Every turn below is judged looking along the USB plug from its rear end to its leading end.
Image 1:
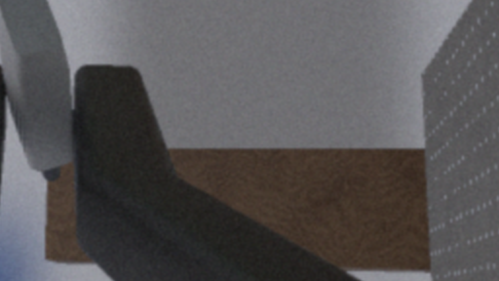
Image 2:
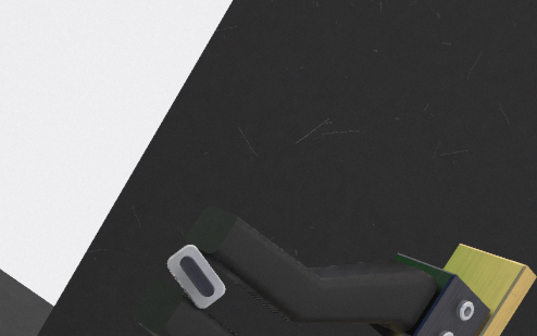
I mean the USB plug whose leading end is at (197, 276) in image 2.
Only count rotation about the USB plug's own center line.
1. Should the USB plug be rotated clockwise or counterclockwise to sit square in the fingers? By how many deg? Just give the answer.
Clockwise, 19 deg
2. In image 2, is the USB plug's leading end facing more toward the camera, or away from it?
Toward
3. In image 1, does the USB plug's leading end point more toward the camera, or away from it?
Away
